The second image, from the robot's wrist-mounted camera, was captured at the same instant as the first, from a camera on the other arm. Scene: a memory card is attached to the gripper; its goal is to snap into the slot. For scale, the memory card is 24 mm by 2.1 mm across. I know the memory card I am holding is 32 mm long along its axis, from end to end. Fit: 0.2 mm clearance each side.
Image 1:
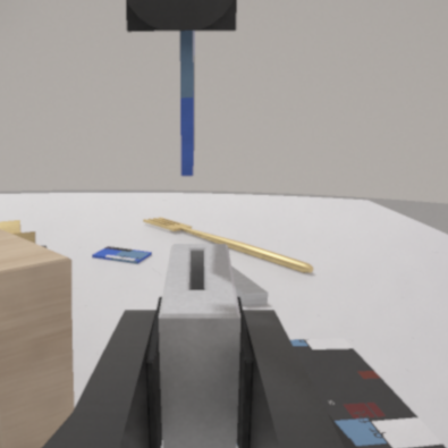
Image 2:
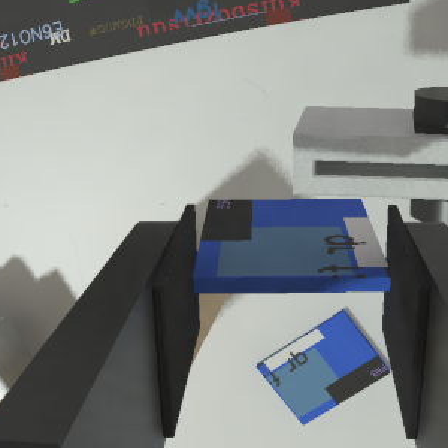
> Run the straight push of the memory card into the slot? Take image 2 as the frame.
No. Swing the memory card's rear end 8 degrees left, pivoting on its leading end. Move the memory card 15.3 mm right and 3.8 mm towards the camera. Then slide it straight in.
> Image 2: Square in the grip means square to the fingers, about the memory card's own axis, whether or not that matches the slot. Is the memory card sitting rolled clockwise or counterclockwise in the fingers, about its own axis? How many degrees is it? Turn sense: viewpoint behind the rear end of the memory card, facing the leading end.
0 degrees
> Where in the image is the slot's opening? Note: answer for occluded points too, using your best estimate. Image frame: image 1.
(197, 266)
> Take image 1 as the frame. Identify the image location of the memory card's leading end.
(188, 159)
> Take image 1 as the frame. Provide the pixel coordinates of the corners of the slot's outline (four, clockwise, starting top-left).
(190, 248), (204, 248), (205, 289), (188, 289)
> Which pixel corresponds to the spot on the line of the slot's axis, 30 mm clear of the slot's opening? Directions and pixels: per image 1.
(197, 89)
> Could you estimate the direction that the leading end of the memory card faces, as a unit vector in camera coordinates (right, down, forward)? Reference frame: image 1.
[0.00, 0.87, 0.50]
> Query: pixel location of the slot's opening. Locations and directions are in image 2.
(383, 170)
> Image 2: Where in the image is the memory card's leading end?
(285, 205)
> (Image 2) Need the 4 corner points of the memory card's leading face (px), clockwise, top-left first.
(208, 199), (361, 198), (360, 210), (209, 212)
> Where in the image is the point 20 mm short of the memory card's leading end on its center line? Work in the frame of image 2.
(289, 250)
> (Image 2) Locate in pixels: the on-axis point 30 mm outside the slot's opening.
(385, 225)
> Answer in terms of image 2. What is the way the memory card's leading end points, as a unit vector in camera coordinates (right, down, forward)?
[-0.01, -0.32, 0.95]
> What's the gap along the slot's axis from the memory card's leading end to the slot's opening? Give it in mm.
16.6 mm
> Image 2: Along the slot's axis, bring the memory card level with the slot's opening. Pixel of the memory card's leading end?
(295, 176)
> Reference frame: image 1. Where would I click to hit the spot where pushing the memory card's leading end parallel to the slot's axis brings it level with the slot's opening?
(188, 243)
